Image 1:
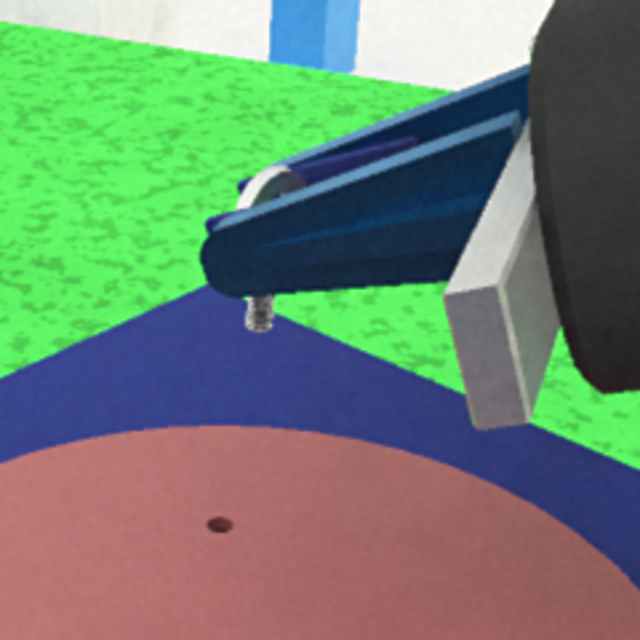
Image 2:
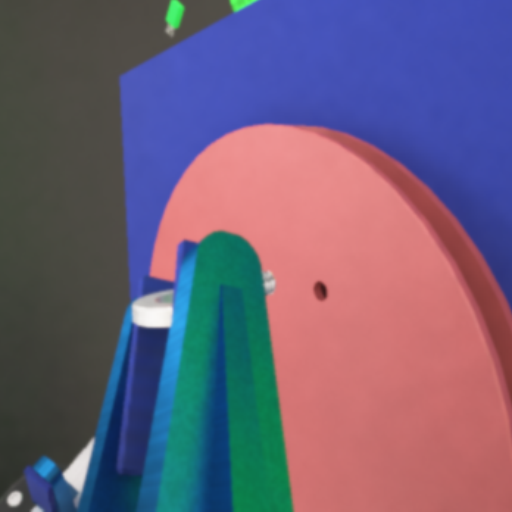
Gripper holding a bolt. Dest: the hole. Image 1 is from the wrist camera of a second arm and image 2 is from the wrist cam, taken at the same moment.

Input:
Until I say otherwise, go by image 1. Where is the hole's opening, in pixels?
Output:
(220, 525)
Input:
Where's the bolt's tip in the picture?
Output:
(258, 325)
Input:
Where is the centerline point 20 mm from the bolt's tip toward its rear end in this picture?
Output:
(272, 197)
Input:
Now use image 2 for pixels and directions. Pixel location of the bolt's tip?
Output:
(268, 282)
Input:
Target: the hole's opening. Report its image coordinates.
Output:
(320, 291)
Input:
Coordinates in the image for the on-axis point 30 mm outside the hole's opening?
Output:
(202, 315)
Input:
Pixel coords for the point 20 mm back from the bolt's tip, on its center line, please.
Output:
(163, 309)
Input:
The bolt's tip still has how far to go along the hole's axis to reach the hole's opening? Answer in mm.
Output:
25.9 mm
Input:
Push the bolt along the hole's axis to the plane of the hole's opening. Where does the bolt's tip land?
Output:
(372, 263)
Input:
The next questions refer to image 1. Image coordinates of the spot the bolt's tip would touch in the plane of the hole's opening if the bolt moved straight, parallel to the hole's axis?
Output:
(252, 470)
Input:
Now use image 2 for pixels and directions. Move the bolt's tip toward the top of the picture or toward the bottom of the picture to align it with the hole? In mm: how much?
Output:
down, 3.4 mm
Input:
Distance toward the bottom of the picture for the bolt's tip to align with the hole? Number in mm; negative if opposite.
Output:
3.4
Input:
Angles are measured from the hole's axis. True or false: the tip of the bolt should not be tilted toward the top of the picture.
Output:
True
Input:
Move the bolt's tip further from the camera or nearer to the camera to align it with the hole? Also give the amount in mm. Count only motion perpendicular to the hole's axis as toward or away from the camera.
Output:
further, 16.0 mm
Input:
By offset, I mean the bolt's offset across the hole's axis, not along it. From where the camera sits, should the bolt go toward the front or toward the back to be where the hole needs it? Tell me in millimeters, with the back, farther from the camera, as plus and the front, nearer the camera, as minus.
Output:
+16.0 mm
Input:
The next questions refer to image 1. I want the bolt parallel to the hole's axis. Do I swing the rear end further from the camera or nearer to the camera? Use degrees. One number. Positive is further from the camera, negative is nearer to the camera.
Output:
1
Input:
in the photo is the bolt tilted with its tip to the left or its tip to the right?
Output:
left
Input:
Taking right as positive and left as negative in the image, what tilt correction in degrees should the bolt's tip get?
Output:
3°
